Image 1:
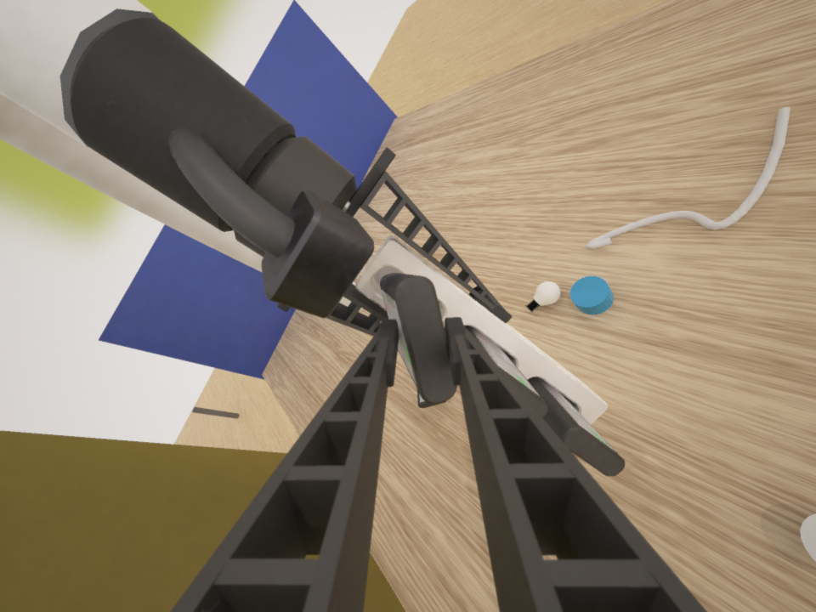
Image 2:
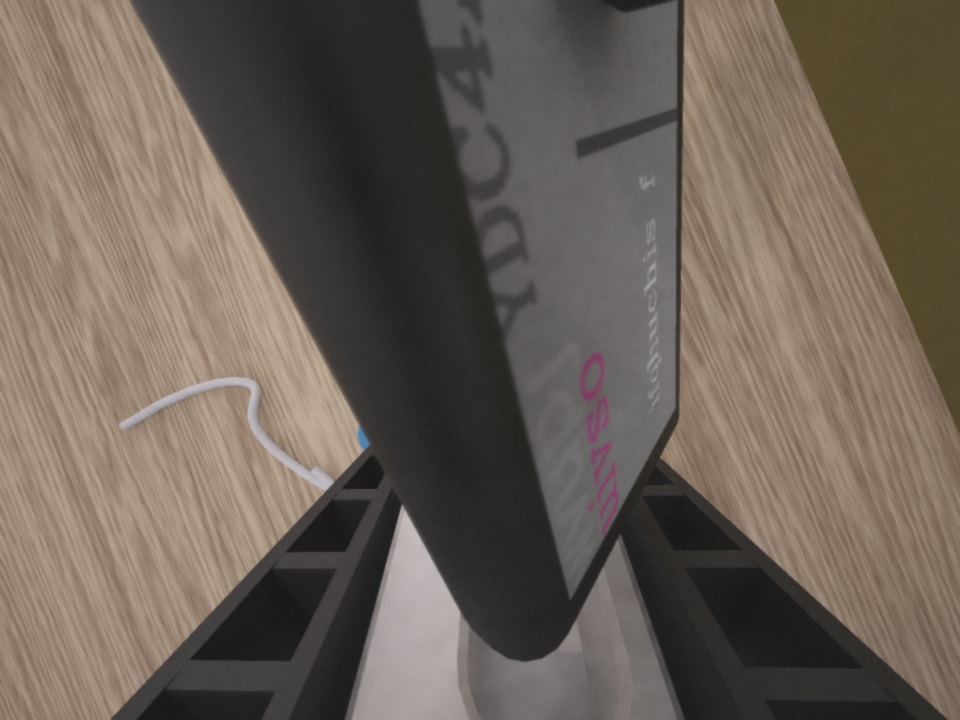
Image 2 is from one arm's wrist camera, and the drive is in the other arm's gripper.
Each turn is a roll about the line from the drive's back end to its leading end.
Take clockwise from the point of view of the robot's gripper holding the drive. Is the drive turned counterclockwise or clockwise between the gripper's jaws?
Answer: Counterclockwise
